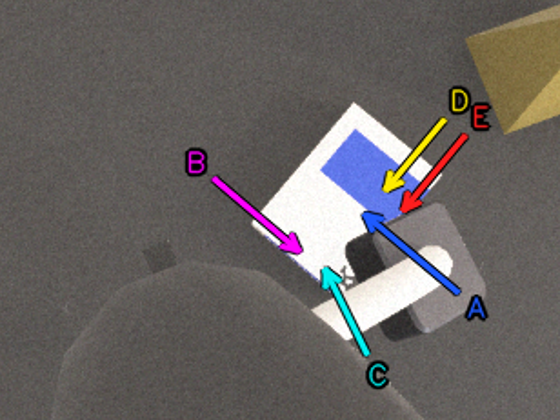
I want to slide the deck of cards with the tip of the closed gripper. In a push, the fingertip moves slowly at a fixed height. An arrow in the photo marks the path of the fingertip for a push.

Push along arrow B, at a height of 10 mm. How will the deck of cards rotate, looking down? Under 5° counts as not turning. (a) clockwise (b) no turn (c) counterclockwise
c
